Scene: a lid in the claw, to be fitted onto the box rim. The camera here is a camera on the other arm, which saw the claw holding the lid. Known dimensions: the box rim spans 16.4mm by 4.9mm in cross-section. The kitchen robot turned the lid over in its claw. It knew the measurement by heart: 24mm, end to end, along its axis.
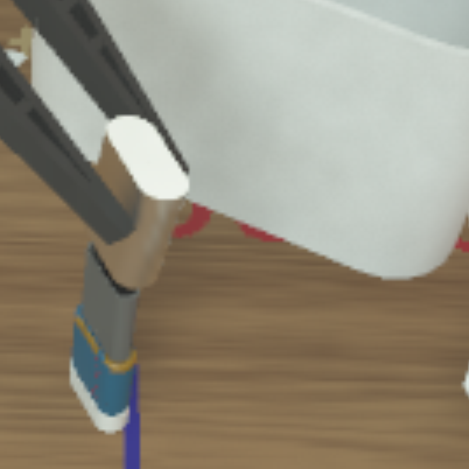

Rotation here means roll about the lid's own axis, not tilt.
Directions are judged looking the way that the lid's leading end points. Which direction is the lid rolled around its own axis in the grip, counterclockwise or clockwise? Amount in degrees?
Clockwise, 31.7°
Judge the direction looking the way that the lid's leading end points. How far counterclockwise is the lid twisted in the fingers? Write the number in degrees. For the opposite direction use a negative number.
-31.7
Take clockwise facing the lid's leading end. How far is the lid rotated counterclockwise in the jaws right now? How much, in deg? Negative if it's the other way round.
31.7
